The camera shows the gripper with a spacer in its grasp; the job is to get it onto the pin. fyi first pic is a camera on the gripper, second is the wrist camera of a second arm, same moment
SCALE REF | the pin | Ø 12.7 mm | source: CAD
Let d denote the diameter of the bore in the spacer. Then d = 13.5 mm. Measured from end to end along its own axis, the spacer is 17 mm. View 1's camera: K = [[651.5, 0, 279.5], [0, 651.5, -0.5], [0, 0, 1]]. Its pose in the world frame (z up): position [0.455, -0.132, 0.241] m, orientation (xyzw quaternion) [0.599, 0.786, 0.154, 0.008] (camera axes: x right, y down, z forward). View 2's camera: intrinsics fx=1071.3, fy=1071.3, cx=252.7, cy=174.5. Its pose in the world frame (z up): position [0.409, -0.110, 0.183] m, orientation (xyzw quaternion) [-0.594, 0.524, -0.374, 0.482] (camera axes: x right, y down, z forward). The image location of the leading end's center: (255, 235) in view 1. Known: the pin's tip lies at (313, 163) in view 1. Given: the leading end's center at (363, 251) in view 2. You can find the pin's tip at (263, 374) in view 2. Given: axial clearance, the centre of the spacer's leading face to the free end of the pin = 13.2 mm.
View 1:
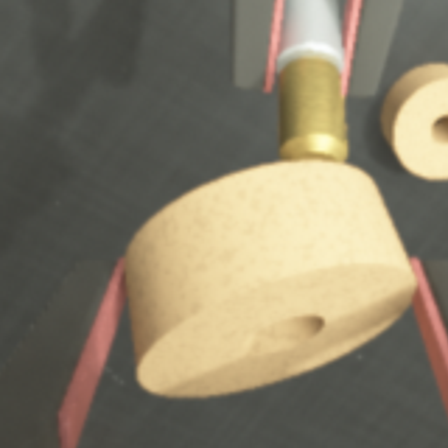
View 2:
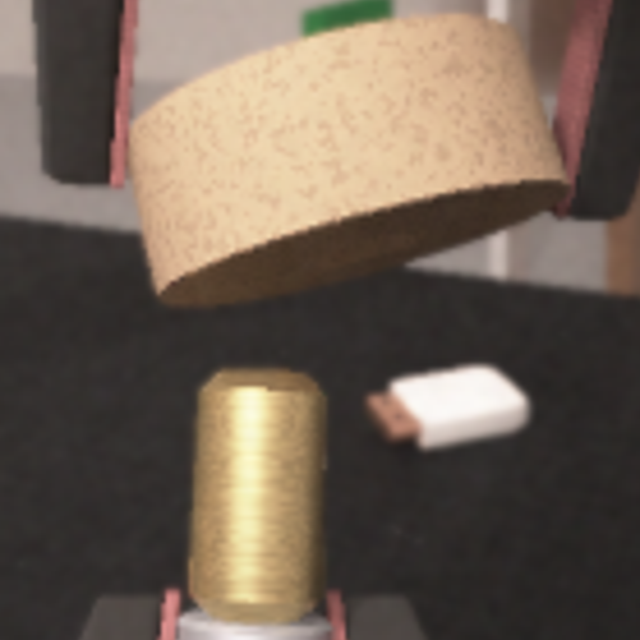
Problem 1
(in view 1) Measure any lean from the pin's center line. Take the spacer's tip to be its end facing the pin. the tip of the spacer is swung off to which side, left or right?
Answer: left
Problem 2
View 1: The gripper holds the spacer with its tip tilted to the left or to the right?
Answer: The tip is tilted to the left.
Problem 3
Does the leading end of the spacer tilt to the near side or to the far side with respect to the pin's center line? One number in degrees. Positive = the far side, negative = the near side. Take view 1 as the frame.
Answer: -1
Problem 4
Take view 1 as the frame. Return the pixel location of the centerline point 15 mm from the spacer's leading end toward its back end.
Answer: (280, 325)
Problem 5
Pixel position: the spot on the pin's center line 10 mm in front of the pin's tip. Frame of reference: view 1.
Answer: (316, 214)
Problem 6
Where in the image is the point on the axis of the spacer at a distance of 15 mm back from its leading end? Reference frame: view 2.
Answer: (326, 117)
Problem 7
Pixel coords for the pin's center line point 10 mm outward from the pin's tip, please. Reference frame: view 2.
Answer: (266, 273)
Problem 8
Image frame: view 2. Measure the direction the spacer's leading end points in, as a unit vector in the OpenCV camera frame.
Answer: [0.24, 0.94, -0.23]
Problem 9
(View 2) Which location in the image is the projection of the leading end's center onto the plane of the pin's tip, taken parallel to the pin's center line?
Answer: (362, 379)
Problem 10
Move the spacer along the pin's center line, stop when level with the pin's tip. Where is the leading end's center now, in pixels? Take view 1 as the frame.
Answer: (257, 167)
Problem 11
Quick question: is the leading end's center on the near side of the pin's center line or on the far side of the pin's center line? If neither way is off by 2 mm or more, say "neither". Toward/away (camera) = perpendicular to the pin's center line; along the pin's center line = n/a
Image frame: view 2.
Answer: Far side
